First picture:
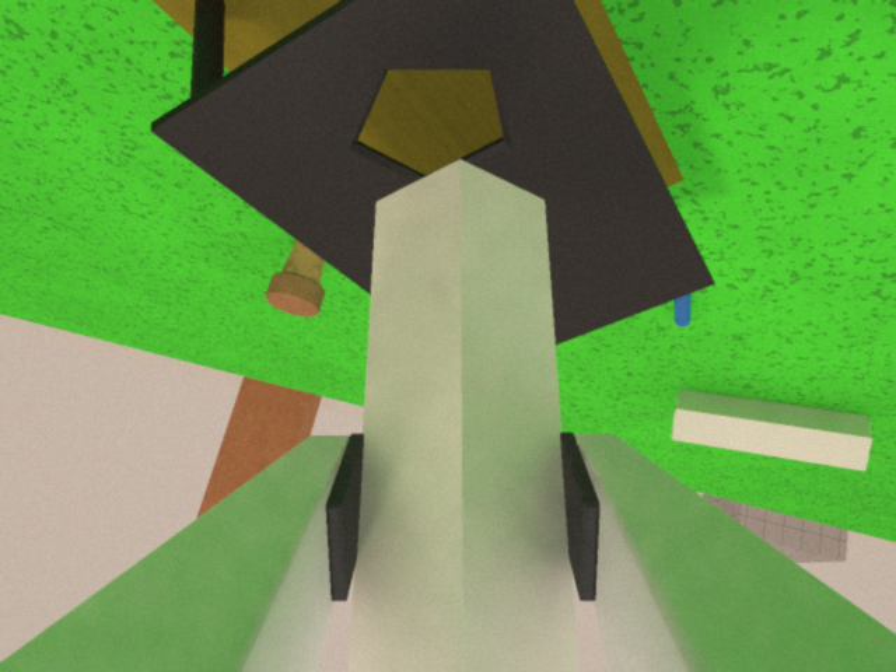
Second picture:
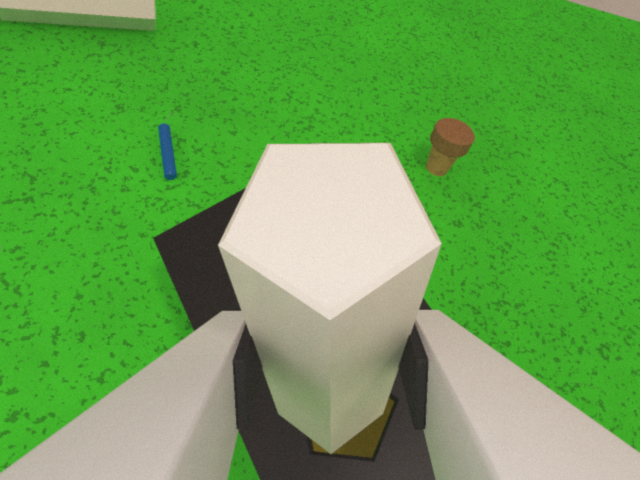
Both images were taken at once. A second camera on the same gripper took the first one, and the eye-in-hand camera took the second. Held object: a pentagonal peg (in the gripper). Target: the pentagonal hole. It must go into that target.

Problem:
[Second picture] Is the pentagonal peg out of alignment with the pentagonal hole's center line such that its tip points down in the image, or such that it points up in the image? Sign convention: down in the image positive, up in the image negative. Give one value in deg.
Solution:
2
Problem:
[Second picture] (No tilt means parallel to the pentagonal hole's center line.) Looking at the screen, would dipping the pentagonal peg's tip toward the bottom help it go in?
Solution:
No
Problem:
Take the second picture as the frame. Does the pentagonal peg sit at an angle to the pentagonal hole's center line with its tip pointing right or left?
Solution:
Left
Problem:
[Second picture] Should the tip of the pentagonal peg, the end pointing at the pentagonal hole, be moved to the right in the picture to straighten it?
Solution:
Yes
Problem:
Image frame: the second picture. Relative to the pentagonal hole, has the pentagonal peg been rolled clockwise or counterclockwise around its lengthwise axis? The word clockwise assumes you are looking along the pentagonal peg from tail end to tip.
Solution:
Clockwise
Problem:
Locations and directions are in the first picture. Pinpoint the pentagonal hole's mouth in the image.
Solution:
(434, 127)
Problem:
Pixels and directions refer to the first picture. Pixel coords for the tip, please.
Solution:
(460, 214)
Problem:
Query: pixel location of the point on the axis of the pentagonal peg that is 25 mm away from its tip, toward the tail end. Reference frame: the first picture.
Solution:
(461, 368)
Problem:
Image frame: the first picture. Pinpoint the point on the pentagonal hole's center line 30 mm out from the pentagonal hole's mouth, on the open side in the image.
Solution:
(461, 282)
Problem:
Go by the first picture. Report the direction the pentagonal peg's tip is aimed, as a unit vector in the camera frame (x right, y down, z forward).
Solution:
[0.00, -0.88, 0.48]
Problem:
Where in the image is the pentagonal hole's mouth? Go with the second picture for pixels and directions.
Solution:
(346, 411)
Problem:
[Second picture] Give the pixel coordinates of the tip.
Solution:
(330, 397)
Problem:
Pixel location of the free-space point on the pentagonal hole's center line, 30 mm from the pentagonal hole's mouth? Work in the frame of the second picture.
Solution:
(330, 382)
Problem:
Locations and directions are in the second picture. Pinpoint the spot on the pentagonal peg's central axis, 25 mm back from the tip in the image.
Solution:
(330, 363)
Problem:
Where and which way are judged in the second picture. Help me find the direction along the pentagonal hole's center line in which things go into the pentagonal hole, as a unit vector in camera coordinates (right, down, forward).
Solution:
[0.16, 0.48, 0.86]
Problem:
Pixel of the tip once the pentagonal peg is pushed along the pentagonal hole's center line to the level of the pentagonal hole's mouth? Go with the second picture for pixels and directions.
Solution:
(340, 413)
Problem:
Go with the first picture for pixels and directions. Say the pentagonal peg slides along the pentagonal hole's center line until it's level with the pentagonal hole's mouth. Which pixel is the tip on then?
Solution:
(443, 124)
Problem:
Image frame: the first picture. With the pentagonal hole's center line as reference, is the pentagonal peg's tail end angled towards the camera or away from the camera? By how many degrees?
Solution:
1° away
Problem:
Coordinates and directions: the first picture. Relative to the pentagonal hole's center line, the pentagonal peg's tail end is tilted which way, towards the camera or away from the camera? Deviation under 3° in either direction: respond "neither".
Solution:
neither
